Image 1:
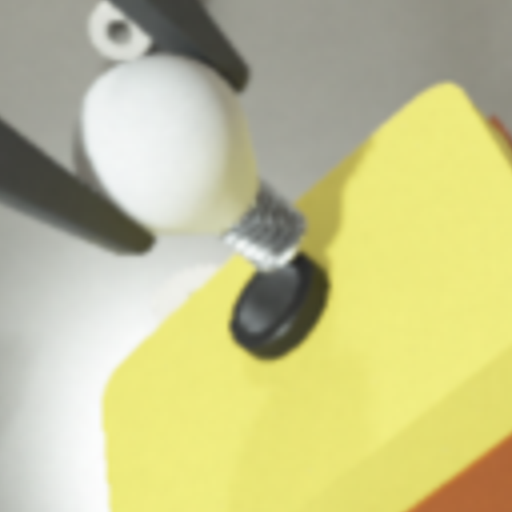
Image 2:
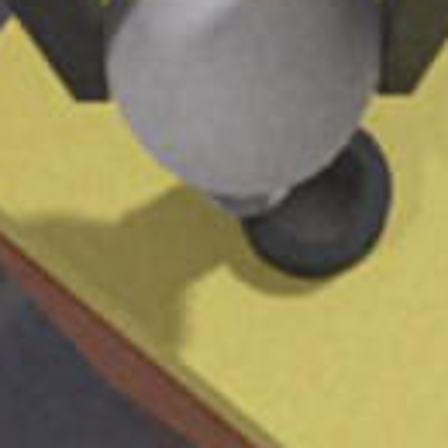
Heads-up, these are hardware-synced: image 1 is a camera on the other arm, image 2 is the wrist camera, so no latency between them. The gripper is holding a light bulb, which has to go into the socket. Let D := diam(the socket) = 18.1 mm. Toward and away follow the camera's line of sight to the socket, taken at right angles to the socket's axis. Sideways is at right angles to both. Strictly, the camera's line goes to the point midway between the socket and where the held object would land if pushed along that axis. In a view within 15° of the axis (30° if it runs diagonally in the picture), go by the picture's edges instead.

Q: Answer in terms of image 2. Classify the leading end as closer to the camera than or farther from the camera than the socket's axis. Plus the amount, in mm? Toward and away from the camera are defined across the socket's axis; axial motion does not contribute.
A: Farther, 0.9 mm

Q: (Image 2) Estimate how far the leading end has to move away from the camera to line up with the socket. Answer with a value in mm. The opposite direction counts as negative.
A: -0.9

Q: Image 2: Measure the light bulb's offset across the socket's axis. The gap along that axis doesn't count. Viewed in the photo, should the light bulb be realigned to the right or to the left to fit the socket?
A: Right

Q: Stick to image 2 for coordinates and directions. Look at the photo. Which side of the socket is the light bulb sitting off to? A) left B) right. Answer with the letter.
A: A
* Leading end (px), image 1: (281, 242)
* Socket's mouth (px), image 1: (268, 297)
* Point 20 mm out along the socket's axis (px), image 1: (207, 251)
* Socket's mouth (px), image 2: (315, 188)
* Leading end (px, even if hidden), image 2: (244, 168)
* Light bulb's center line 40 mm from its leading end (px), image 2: (242, 41)
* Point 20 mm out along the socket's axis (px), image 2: (321, 135)
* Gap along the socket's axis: 4.8 mm
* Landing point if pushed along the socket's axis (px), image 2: (244, 180)
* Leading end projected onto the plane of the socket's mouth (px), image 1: (295, 253)
